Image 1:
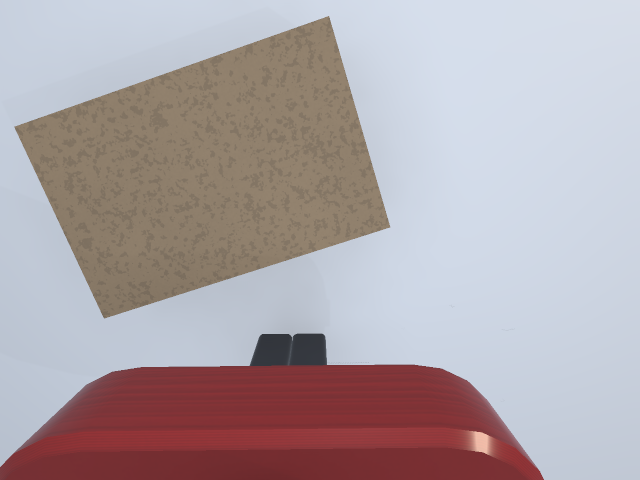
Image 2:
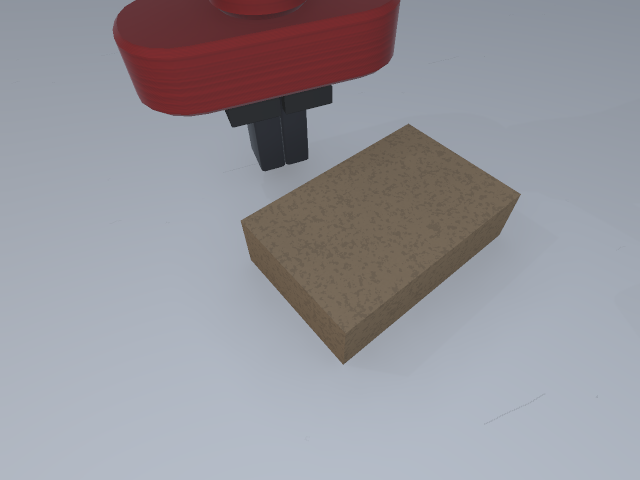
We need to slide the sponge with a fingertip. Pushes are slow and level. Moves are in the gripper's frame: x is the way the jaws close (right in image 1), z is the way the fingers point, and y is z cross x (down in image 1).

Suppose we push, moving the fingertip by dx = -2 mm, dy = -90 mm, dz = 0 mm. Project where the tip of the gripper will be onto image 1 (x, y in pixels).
(283, 127)

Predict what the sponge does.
It slides, and turns counterclockwise by about 40° (seen from above).

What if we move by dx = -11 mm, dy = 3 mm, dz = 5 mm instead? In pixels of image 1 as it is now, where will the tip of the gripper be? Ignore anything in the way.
(268, 358)
